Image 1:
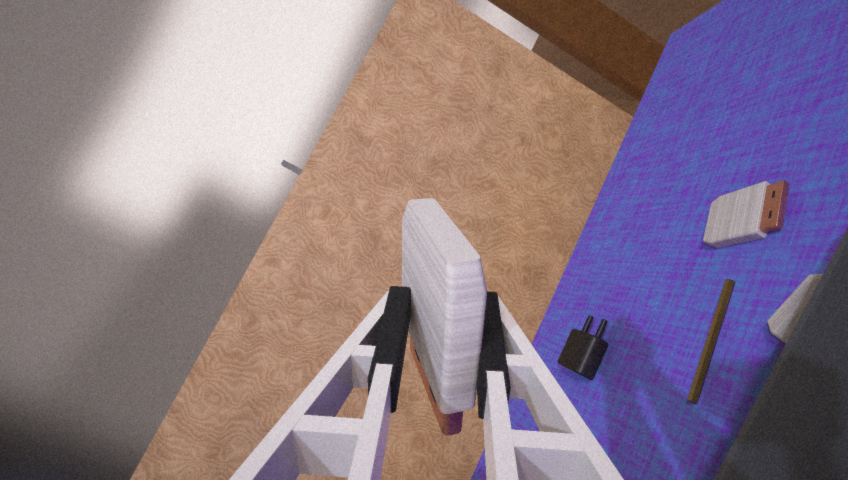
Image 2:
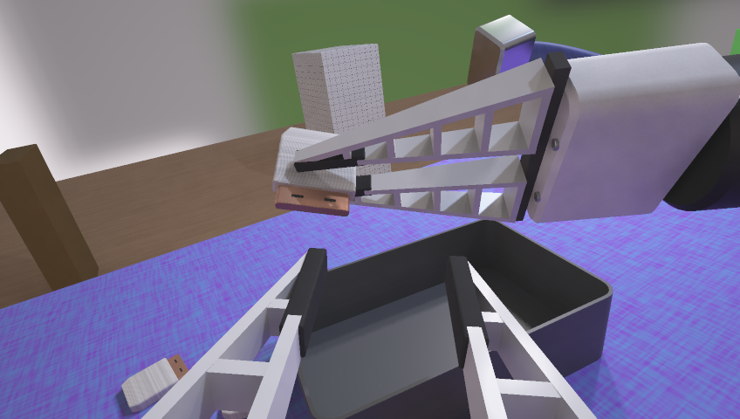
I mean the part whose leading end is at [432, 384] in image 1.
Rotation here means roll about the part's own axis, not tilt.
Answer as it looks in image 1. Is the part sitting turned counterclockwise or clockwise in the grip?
Counterclockwise

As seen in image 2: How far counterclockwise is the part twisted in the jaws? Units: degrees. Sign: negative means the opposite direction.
-20

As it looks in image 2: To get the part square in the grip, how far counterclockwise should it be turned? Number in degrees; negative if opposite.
20

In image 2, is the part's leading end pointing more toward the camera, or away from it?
Toward

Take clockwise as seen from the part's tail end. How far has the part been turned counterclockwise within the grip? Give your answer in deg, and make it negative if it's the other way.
20
